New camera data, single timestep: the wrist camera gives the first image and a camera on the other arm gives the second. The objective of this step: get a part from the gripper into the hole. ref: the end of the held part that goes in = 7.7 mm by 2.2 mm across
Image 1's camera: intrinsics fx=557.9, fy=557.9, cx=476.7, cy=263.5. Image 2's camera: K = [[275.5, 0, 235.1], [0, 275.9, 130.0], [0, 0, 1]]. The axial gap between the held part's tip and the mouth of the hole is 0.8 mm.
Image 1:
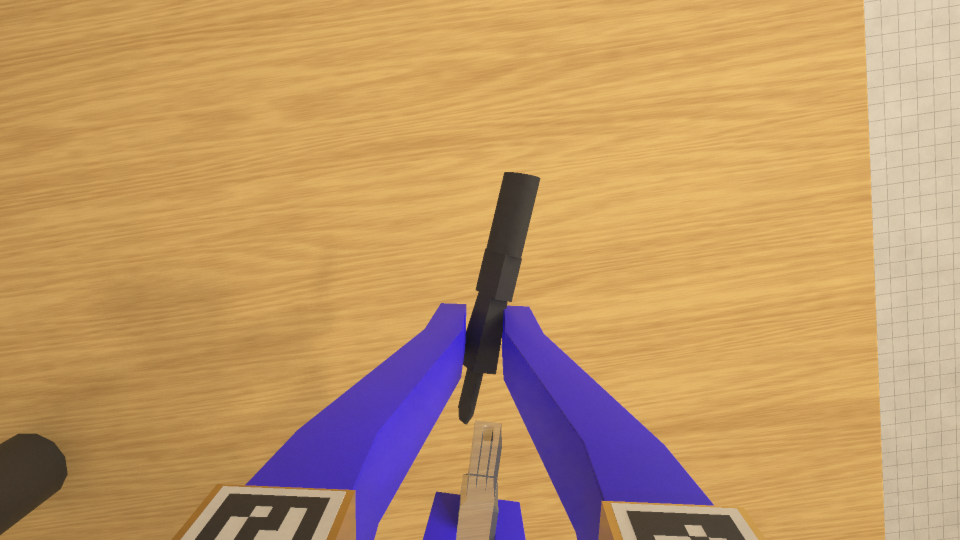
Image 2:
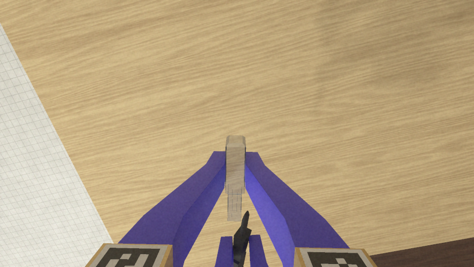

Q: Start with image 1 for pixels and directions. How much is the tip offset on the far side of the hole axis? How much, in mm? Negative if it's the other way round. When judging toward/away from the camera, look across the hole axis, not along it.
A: +3.1
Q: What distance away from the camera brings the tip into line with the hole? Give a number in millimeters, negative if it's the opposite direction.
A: -3.1
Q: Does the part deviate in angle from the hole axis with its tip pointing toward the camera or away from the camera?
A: Toward
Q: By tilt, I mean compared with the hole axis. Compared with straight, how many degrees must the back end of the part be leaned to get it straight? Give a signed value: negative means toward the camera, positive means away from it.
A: -8°
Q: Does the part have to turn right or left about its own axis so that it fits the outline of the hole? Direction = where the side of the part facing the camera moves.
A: Left
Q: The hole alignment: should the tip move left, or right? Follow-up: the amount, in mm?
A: Right, 7.7 mm
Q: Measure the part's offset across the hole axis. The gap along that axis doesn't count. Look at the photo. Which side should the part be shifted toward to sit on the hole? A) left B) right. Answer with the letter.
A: B
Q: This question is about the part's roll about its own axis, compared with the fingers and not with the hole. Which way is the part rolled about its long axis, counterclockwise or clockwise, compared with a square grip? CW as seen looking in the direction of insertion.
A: Counterclockwise
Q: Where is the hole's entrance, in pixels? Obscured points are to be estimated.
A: [488, 432]
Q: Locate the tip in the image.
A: [463, 421]
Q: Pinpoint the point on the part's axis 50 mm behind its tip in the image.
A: [502, 257]
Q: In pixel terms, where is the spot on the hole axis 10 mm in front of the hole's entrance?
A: [492, 401]
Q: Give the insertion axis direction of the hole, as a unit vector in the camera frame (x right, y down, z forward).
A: [-0.12, 0.97, 0.20]
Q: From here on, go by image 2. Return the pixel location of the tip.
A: [246, 212]
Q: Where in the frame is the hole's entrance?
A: [234, 214]
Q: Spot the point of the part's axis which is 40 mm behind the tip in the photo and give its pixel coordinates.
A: [238, 257]
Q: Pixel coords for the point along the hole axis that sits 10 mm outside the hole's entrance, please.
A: [234, 228]
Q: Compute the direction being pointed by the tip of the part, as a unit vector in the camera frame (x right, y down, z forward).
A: [0.12, -0.90, -0.43]
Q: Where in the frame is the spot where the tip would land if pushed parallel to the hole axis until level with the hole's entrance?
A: [246, 211]
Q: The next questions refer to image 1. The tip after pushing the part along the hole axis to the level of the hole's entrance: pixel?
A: [462, 423]
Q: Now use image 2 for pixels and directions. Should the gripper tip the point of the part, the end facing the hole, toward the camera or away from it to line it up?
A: Away from it
